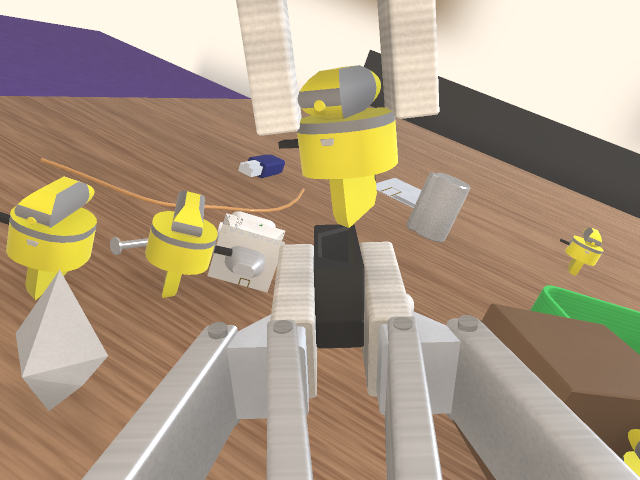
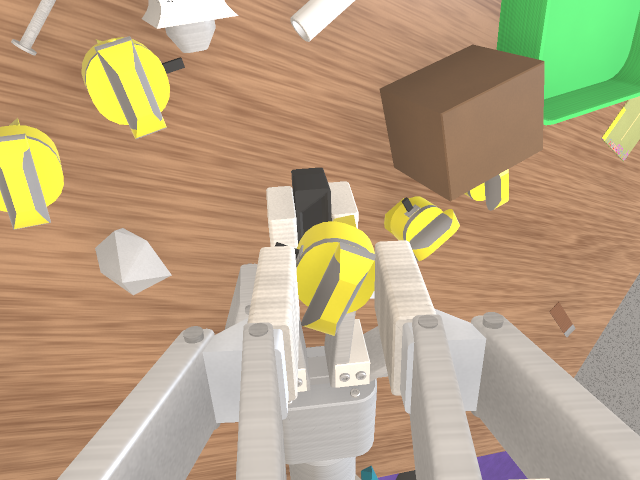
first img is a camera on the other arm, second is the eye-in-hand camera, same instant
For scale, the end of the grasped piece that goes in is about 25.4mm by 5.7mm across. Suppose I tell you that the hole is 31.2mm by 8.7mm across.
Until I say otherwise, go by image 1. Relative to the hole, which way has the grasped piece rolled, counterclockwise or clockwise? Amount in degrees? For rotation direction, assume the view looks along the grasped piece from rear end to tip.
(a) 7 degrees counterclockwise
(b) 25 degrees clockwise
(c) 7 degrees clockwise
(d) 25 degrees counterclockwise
b

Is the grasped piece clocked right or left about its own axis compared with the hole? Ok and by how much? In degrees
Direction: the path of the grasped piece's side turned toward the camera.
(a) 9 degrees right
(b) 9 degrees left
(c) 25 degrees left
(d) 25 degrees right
c

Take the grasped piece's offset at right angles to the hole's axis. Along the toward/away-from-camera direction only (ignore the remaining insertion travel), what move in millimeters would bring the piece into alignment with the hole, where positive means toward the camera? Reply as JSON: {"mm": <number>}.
{"mm": 2.6}

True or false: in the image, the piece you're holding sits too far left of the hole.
False

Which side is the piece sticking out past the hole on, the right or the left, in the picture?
right
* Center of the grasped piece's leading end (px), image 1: (354, 215)
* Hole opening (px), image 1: (336, 243)
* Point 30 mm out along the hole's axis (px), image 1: (334, 140)
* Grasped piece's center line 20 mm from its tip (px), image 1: (348, 147)
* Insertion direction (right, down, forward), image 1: [0.03, 0.94, 0.33]
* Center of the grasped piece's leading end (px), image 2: (332, 237)
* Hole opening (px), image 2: (315, 235)
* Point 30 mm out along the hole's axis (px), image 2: (324, 275)
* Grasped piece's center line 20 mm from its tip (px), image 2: (334, 265)
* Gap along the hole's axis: 0.0078 m
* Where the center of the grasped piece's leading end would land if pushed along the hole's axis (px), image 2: (329, 228)
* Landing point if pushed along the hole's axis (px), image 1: (354, 240)

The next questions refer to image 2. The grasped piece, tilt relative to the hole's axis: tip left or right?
Right

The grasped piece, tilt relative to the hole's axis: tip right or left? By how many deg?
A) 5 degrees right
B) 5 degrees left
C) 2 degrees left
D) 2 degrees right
A
